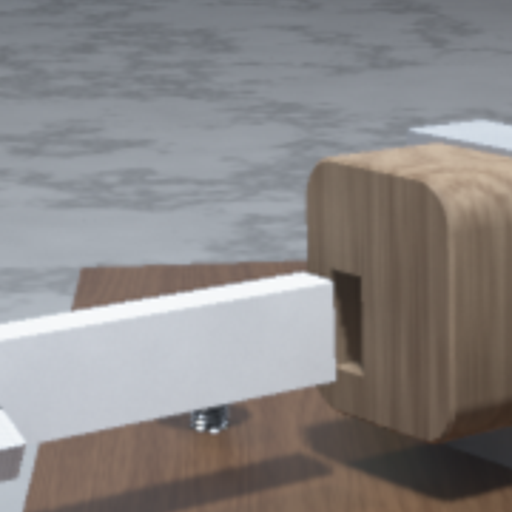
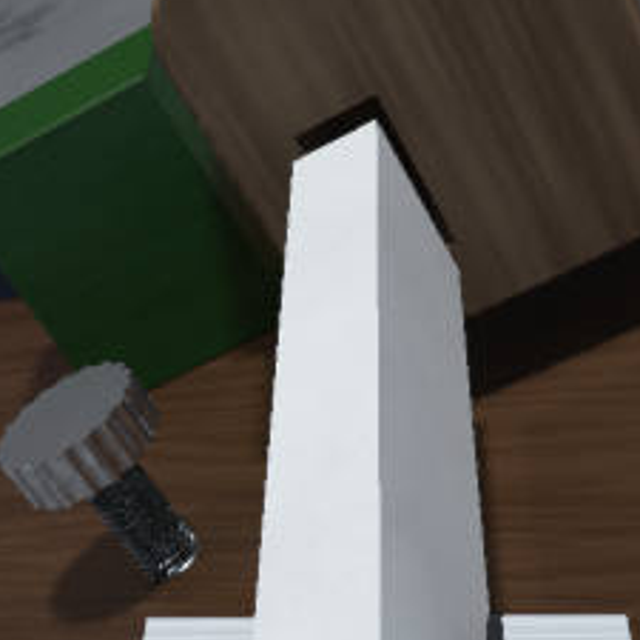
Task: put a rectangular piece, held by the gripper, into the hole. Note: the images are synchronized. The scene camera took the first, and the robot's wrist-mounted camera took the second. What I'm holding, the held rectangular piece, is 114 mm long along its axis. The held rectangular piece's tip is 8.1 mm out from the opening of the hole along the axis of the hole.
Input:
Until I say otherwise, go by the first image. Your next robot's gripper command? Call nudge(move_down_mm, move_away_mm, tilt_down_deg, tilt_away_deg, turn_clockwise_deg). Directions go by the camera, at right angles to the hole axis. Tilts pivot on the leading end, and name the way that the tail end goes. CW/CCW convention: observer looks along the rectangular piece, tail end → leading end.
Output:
nudge(0.1, 0.1, 0, 0, 0)

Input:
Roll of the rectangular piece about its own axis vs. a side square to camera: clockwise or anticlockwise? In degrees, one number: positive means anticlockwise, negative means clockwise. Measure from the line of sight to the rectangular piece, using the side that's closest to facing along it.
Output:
-16.4
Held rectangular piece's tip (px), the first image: [319, 326]
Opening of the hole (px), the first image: [347, 322]
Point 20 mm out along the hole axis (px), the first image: [276, 335]
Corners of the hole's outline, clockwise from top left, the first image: [330, 268], [361, 276], [363, 376], [333, 366]
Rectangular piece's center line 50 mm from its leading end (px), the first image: [133, 362]
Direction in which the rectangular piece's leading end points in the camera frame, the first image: [0.74, -0.16, 0.65]
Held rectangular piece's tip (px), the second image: [378, 217]
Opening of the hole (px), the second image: [377, 192]
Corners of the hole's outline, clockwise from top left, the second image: [293, 137], [376, 93], [458, 244], [378, 282]
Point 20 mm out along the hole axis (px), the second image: [377, 260]
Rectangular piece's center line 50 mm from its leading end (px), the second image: [379, 423]
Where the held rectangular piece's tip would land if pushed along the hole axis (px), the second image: [377, 191]
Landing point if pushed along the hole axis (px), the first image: [347, 321]
